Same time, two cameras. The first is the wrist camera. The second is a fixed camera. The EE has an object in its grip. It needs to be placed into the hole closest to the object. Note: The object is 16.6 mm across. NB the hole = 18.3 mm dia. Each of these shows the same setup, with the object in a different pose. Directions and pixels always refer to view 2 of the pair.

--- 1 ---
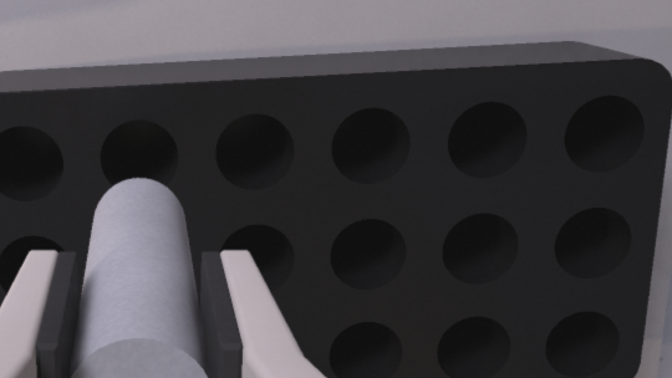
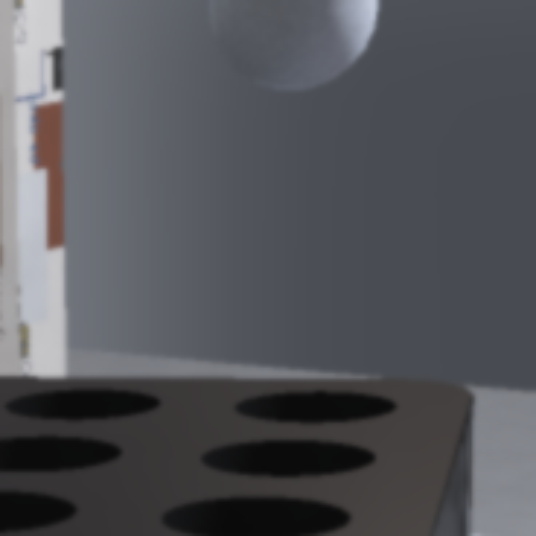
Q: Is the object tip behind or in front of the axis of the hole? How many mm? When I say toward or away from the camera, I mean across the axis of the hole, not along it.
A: 0.0 mm

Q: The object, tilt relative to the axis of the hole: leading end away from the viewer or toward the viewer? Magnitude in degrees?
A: 0 degrees

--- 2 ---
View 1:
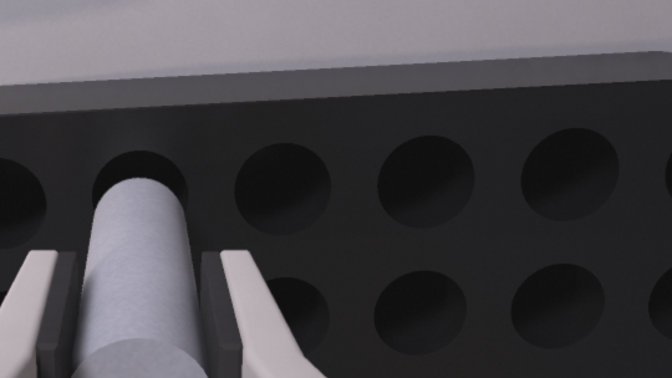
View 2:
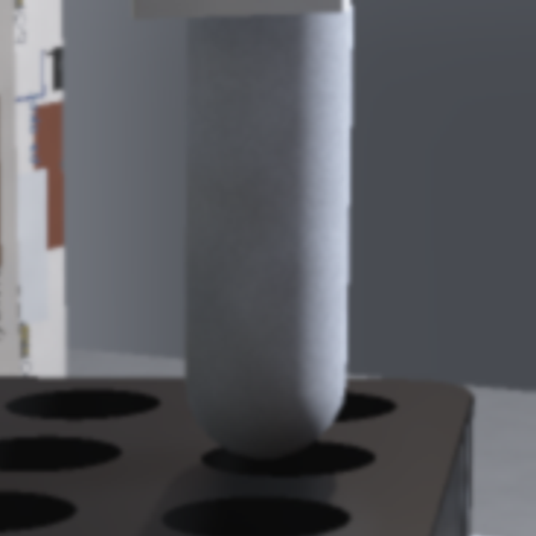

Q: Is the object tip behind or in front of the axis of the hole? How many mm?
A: 0.6 mm behind

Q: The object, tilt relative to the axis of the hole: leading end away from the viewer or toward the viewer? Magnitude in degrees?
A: 0 degrees

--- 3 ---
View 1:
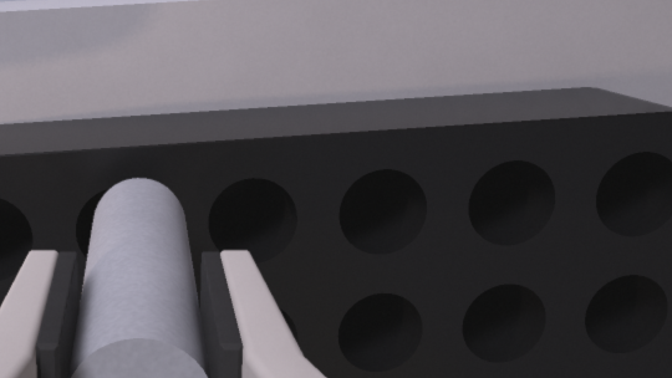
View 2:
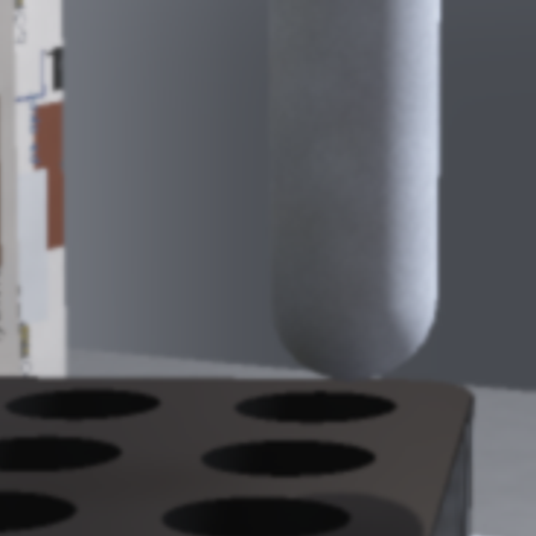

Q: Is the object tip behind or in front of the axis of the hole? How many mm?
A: 4.3 mm in front

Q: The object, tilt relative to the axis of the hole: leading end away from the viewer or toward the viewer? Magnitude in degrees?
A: 3 degrees toward

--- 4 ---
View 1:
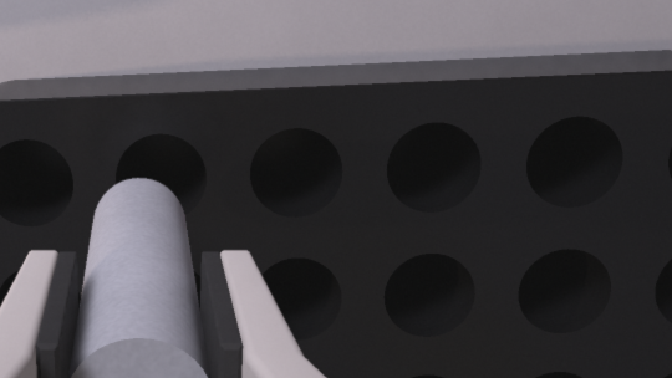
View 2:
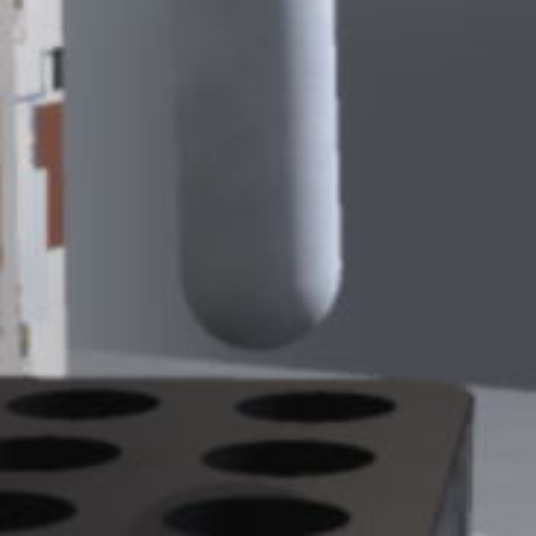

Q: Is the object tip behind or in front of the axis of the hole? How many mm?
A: 4.3 mm behind

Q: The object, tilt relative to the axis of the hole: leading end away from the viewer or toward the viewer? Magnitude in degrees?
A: 3 degrees away
